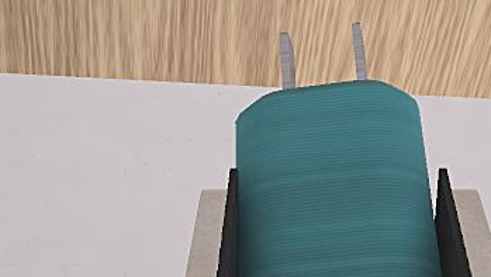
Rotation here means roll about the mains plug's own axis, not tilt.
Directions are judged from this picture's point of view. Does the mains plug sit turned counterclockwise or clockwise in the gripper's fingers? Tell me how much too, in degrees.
9° counterclockwise

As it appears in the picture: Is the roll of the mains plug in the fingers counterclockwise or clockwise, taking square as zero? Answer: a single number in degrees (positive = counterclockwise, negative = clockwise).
9
